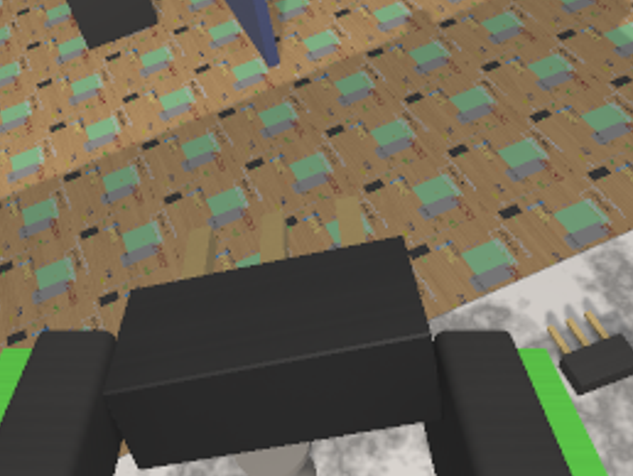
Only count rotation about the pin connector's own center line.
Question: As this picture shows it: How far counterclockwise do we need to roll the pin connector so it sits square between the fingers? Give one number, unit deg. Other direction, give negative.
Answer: -13
